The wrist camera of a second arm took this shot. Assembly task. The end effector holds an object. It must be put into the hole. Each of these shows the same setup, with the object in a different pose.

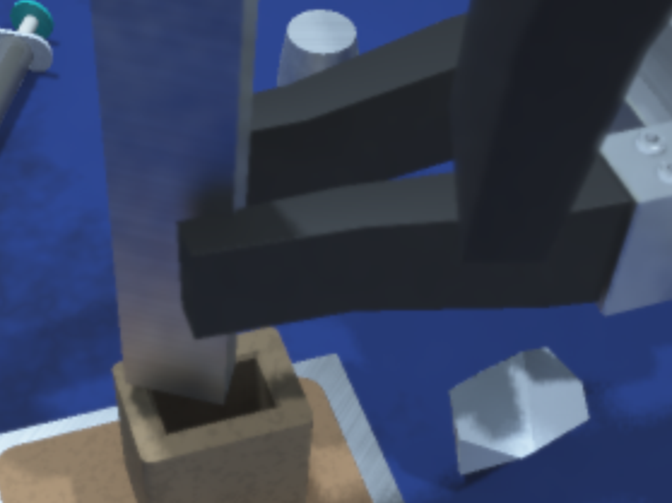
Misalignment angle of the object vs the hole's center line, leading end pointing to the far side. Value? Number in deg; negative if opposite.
+7
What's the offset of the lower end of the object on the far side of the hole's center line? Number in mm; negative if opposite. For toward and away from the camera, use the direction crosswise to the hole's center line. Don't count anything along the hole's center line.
+3
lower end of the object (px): [180, 372]
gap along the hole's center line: 3 mm

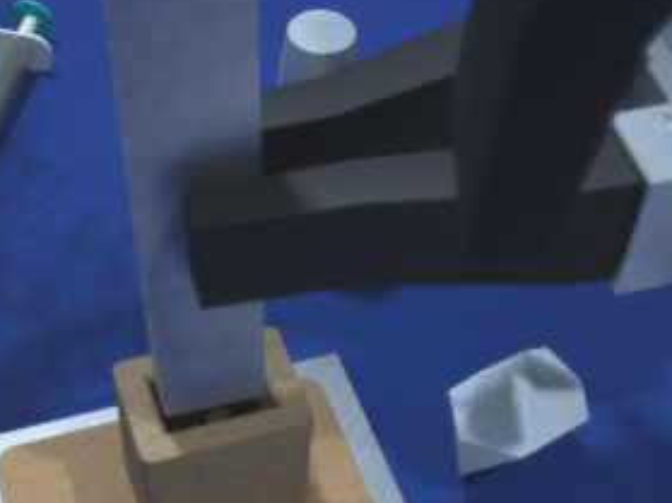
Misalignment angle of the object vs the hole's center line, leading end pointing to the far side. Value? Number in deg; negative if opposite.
0
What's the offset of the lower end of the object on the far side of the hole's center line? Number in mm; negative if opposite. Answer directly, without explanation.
-2
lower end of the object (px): [209, 385]
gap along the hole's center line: 5 mm

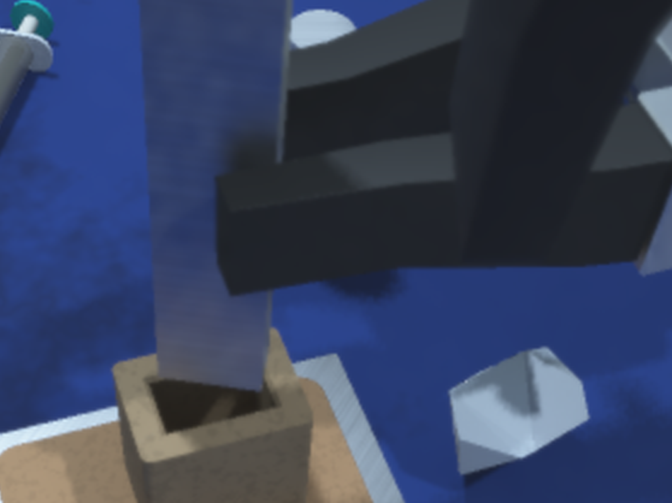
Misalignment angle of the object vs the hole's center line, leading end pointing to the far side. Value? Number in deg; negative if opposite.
+1
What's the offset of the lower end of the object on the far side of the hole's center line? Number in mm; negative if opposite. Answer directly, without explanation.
0
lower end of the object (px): [214, 363]
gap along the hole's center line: 10 mm

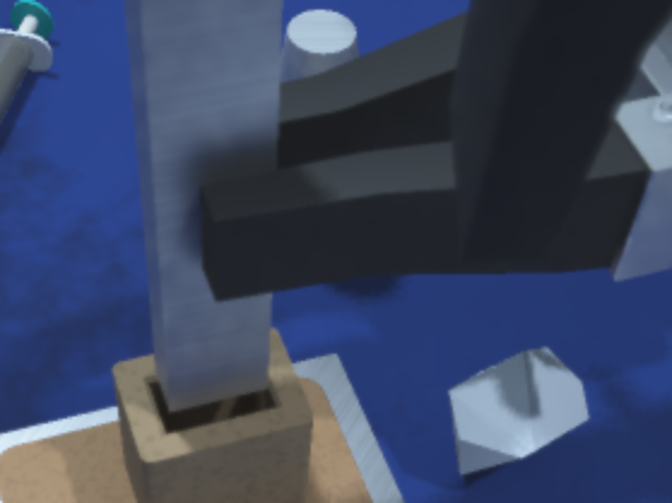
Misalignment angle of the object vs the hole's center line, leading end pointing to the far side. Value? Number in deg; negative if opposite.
0
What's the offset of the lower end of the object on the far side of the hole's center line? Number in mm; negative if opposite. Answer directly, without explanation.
0
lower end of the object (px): [211, 380]
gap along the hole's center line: 4 mm

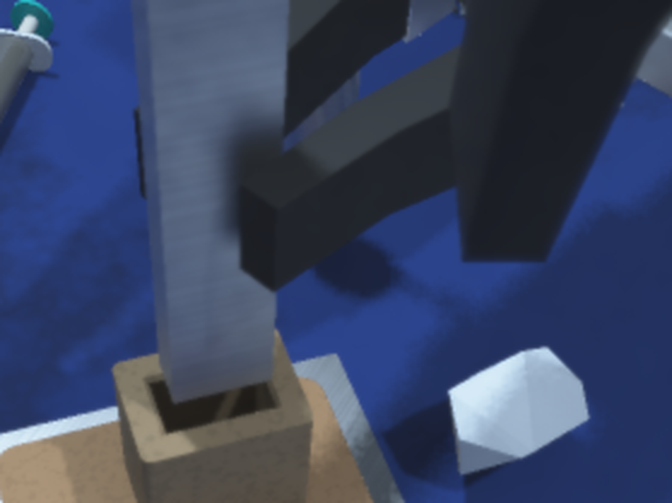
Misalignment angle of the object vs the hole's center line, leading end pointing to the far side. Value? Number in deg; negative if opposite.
0
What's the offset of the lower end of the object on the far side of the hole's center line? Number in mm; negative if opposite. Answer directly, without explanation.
0
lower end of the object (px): [215, 371]
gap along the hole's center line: 7 mm

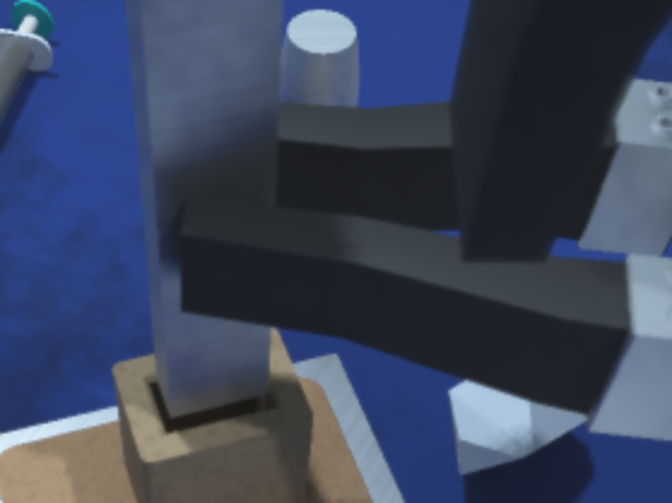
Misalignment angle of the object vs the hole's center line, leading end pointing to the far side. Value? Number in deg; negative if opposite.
0
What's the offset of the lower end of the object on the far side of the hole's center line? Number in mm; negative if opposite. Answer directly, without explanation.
0
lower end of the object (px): [212, 385]
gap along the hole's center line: 3 mm

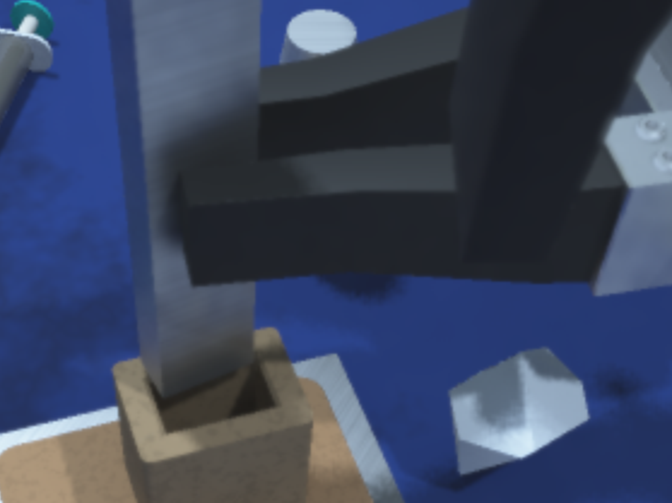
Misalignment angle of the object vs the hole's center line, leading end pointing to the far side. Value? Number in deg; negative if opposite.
0
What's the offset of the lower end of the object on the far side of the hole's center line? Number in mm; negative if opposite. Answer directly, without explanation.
+7
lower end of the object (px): [197, 362]
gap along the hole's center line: 2 mm
